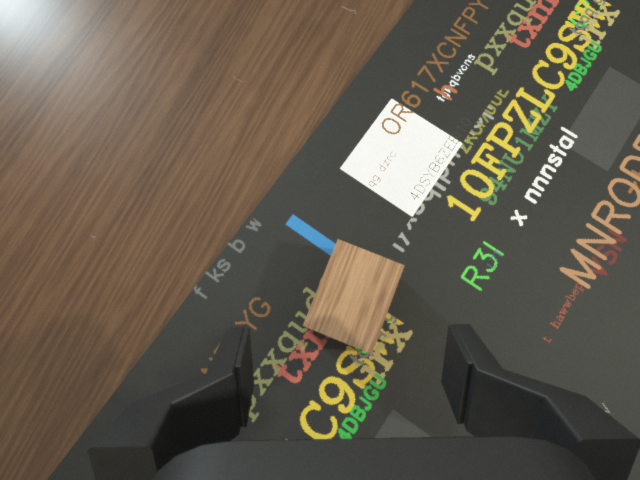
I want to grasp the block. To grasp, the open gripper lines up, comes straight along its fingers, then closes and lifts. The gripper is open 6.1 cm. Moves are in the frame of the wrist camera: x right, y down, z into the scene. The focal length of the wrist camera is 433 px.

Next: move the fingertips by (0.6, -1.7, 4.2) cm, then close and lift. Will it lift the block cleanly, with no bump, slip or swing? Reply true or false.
true
